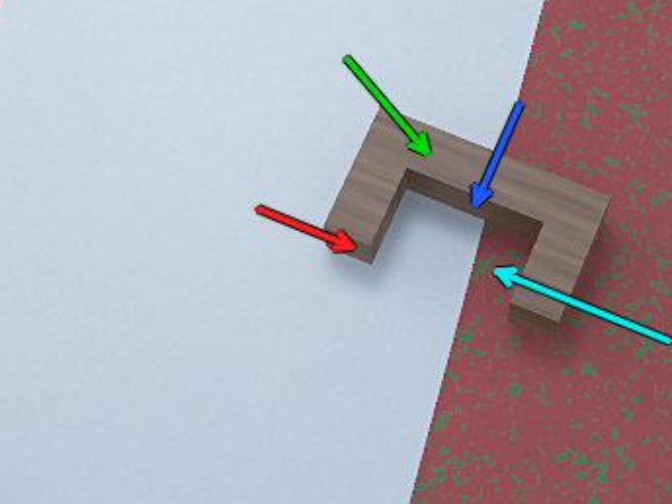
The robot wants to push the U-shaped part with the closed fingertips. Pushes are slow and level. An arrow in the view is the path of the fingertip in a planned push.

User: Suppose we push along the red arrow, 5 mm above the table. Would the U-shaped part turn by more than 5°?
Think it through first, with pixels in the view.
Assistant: The push goes from [259, 209] to [351, 246].
In the view, it goes mostly right.
The center of mass is at [472, 208]. Projected to the push's height, it's at [472, 214].
The push's line passes below the center of mass.
Pushing right, below the center of mass, turns it counterclockwise.
Answer: Yes
